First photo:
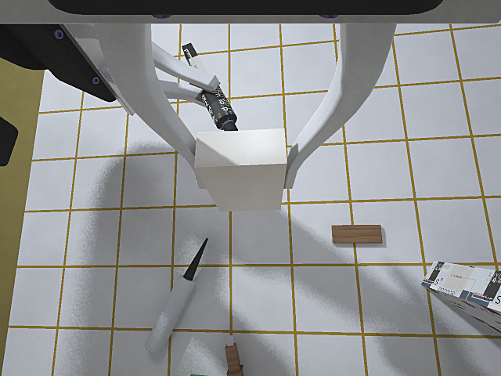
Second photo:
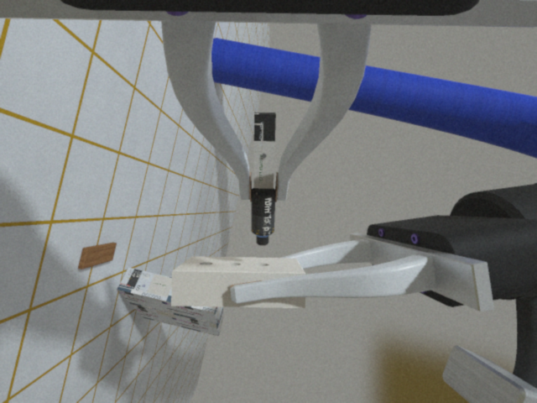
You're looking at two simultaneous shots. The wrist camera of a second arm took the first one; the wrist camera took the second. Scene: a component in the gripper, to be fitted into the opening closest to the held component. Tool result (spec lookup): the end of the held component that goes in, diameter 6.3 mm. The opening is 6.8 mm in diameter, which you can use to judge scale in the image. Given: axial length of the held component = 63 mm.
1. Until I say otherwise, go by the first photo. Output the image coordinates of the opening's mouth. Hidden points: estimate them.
[239, 153]
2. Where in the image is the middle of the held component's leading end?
[232, 132]
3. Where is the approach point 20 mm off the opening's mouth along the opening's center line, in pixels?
[239, 118]
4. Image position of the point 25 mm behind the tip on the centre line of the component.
[213, 96]
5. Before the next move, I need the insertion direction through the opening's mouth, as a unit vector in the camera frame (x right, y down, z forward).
[0.01, 0.92, -0.38]
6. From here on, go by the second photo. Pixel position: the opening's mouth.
[262, 264]
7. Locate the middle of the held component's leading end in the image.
[262, 242]
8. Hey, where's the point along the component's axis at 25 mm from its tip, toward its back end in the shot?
[263, 196]
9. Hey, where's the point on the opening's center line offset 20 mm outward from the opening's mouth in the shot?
[262, 225]
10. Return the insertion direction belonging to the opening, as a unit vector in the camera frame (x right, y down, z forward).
[-0.02, 1.00, -0.03]
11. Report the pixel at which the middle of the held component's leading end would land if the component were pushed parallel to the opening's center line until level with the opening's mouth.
[262, 266]
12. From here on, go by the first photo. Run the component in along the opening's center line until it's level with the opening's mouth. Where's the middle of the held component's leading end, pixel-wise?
[232, 153]
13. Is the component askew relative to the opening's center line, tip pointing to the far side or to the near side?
near side
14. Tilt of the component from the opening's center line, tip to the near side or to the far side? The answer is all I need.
near side
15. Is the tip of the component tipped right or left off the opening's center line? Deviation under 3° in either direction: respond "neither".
right
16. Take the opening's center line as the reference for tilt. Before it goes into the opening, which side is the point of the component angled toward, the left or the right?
It's angled toward the right.
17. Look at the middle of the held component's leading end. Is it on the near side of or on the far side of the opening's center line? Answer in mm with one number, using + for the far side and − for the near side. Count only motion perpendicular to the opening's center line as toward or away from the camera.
0.5
